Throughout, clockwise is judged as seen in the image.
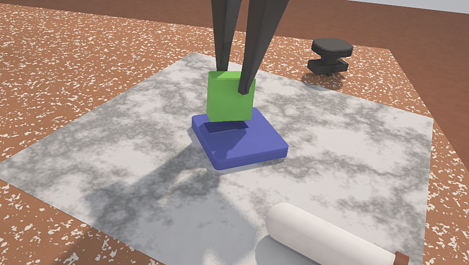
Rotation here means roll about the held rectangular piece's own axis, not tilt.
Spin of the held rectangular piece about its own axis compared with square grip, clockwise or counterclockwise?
clockwise
